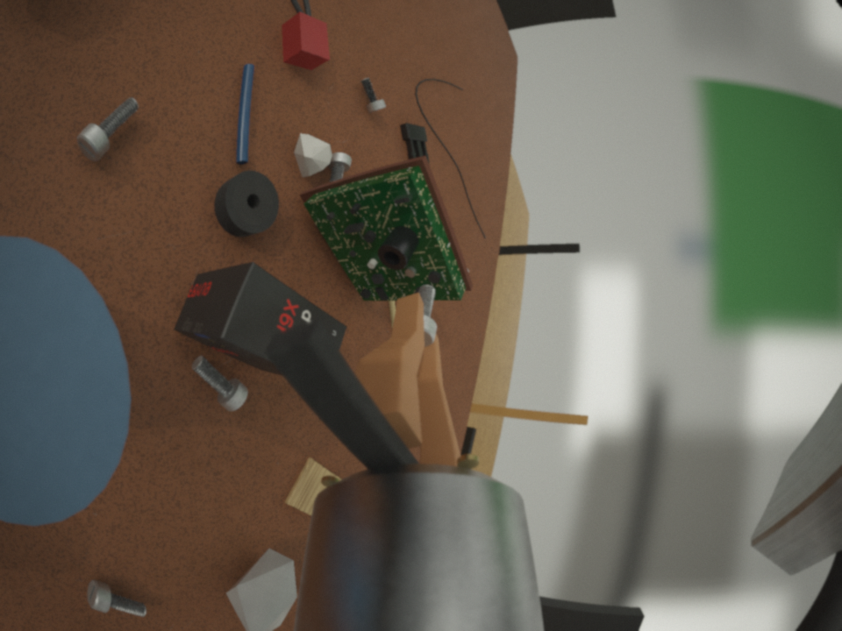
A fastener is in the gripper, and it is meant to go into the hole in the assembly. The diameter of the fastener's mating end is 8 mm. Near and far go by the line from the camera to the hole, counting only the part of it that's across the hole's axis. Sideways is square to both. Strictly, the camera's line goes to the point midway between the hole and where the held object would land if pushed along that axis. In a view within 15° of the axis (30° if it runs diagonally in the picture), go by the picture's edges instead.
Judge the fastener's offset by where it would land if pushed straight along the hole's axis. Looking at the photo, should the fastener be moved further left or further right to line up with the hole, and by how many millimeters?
Further left, 22.6 mm

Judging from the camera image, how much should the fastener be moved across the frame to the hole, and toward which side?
22.6 mm toward the left

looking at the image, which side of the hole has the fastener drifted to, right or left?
right

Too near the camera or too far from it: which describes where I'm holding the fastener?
Too far from it.

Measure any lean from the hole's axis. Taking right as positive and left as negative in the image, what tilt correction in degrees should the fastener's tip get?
9°

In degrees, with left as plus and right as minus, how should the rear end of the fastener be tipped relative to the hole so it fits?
+9°

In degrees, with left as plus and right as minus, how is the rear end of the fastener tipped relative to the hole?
-9°
